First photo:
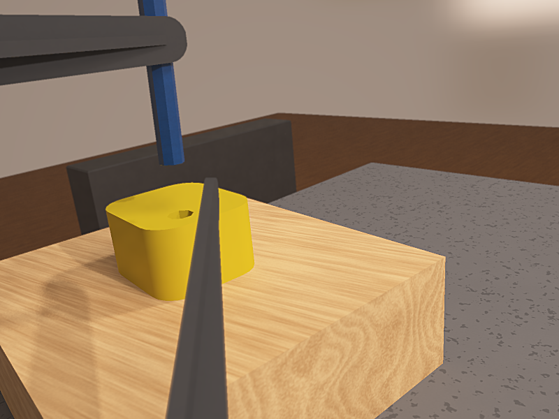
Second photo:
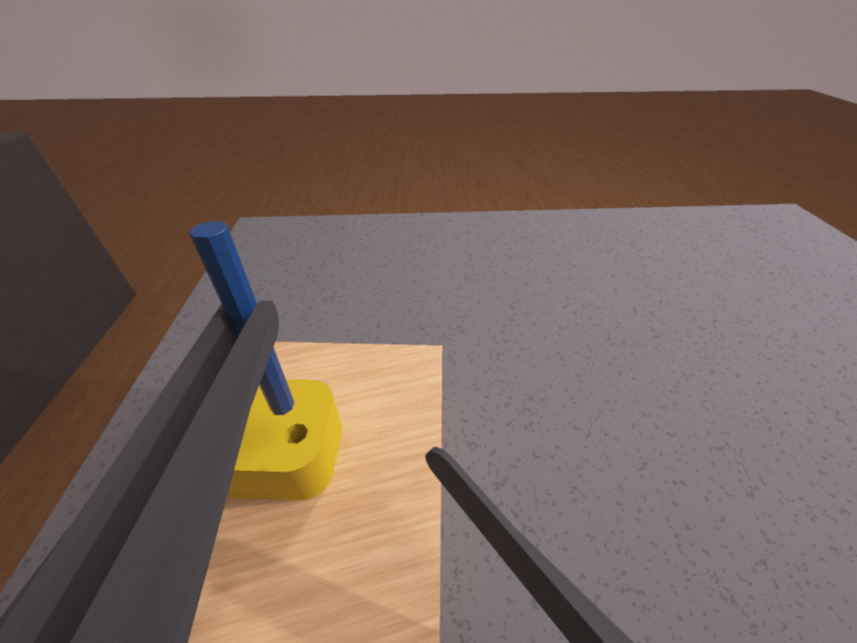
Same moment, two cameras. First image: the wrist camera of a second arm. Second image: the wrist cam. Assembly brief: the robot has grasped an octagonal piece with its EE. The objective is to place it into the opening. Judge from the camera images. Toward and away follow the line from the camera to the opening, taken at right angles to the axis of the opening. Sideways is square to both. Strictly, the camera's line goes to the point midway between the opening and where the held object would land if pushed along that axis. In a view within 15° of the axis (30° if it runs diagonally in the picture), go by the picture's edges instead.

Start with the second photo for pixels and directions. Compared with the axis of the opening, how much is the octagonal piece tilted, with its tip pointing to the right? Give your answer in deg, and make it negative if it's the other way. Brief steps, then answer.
Tip at (282, 406)
50 mm back along its center line: (239, 304)
If it were straight, that would be at (237, 308)
The difference has a component of 3.7 px to the right
At about 3.69 px/mm, that's 3.7 / 3.69 = 1.0 mm
Its top leans asin(1.0 / 50) = 1° that way, so its tip points to the left
=> -1
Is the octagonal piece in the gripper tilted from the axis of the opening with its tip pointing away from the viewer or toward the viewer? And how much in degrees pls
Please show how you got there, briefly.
If it were straight, the octagonal piece would be seen about 39° from end-on
It's seen about 41° from end-on
Its top leans 41 - 39 = 2° away from the viewer, so its tip points toward the viewer
=> 2° toward
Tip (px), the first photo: (172, 163)
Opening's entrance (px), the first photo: (180, 214)
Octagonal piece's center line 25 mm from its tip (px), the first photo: (163, 92)
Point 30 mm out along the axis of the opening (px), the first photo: (167, 134)
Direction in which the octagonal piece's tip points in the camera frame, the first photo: [0.06, 0.95, 0.29]
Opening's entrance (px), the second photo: (296, 433)
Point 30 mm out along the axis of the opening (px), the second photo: (276, 390)
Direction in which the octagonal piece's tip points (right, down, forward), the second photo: [0.00, 0.75, 0.66]
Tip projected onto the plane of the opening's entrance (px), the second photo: (294, 432)
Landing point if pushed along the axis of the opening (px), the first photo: (180, 214)
